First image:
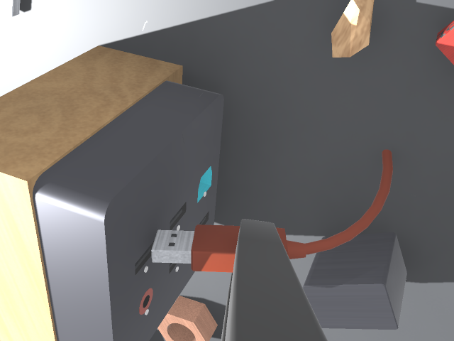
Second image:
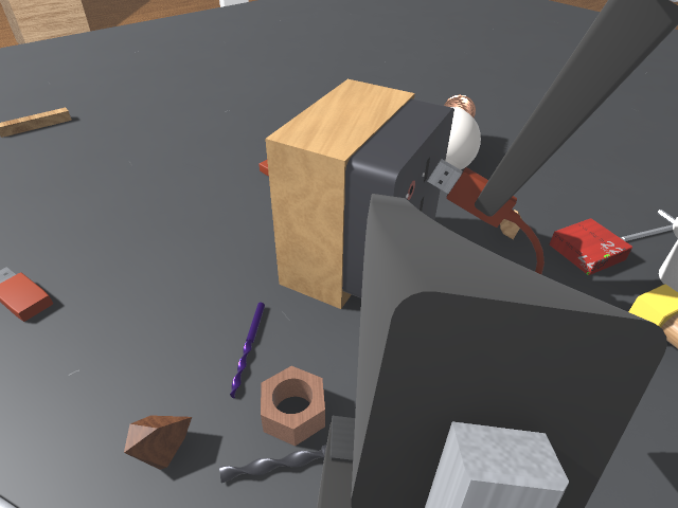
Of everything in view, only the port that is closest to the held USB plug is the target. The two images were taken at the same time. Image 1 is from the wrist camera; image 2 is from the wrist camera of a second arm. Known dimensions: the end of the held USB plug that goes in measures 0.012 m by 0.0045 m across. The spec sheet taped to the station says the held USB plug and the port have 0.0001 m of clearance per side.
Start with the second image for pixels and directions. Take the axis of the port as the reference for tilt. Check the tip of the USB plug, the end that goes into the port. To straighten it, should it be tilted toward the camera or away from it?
Away from it

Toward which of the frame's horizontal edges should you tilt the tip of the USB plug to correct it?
Toward the bottom edge

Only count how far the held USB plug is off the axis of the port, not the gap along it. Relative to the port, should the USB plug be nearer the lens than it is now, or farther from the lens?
Nearer

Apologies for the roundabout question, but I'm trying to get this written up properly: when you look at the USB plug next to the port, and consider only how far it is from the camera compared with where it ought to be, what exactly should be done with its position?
Move it closer to the camera

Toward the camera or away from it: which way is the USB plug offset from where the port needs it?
Away
